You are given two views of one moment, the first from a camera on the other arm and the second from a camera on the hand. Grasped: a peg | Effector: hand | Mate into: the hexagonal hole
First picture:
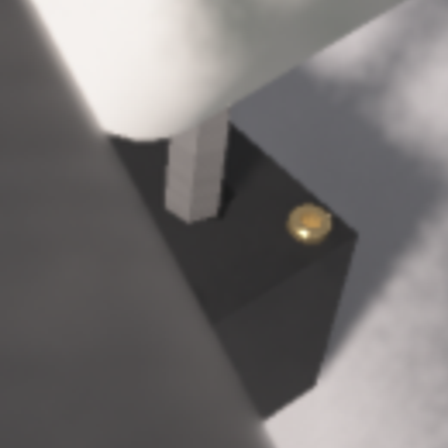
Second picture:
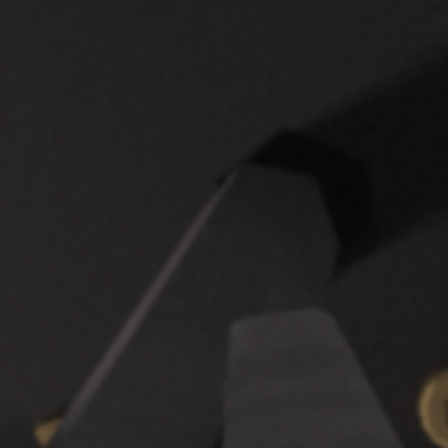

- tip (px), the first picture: [192, 199]
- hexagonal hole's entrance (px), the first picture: [200, 195]
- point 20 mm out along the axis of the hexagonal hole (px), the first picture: [214, 108]
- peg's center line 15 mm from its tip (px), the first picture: [199, 137]
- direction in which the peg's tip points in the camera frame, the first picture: [0.04, 0.69, 0.72]
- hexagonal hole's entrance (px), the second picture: [300, 213]
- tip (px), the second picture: [268, 230]
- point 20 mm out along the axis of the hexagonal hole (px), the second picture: [287, 298]
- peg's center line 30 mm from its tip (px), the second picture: [197, 390]
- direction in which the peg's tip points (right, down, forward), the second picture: [0.04, -0.44, 0.90]
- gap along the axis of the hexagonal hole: 1 mm
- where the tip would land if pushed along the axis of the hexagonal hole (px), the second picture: [269, 227]
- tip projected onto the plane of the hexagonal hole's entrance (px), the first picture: [192, 203]
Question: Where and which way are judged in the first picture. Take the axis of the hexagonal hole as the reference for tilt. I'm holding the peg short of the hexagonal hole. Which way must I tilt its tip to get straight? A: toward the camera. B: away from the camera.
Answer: A
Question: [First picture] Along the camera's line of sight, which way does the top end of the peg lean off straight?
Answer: Toward the camera
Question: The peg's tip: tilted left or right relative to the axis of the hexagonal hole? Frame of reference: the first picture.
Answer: right
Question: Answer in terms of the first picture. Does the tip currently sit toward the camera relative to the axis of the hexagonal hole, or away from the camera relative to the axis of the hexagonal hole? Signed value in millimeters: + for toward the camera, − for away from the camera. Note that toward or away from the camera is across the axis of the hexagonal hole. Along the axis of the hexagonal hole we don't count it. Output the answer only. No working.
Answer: 2
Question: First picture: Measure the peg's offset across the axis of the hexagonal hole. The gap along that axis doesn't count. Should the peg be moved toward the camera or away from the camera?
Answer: away from the camera
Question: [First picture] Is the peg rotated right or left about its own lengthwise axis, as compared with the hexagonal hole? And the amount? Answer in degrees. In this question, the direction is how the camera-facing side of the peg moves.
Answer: right, 11°
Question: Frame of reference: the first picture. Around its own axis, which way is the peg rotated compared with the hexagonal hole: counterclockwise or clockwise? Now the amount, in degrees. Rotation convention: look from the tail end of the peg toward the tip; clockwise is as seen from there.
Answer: counterclockwise, 11°
